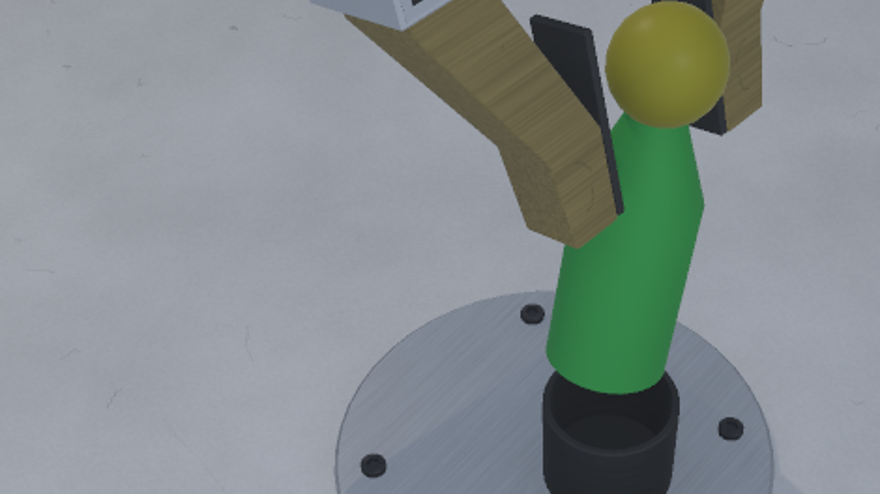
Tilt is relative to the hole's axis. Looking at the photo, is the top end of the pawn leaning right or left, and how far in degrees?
Right, 7°
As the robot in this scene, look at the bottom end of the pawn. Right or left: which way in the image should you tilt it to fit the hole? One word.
right
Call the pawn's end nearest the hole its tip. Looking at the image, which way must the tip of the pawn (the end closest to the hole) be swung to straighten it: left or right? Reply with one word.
right
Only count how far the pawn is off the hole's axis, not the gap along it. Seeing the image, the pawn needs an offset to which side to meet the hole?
The right
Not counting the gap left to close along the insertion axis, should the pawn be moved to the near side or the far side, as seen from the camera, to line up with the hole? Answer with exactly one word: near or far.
far
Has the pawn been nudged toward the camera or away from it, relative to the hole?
Toward it
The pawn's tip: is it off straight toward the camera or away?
Toward, by 15°.
